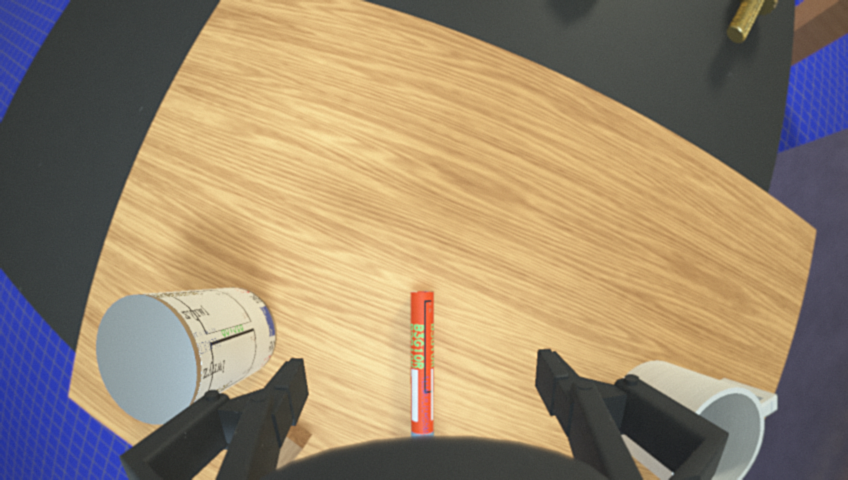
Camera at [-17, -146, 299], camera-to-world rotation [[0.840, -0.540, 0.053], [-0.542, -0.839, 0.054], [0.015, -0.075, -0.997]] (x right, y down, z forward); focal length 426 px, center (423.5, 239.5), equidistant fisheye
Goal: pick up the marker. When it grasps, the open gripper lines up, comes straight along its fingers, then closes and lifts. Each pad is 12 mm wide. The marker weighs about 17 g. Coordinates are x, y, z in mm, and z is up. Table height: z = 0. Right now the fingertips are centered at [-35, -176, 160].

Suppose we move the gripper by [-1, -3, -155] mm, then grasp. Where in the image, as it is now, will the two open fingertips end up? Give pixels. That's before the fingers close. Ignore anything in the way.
[364, 327] and [476, 323]

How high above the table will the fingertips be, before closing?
4 mm

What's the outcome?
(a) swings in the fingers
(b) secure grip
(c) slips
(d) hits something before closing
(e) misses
b

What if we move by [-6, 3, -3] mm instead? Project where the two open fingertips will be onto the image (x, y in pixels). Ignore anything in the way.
[290, 374] and [515, 368]

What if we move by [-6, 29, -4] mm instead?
[252, 311] and [474, 306]

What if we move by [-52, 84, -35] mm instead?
[149, 253] and [301, 248]
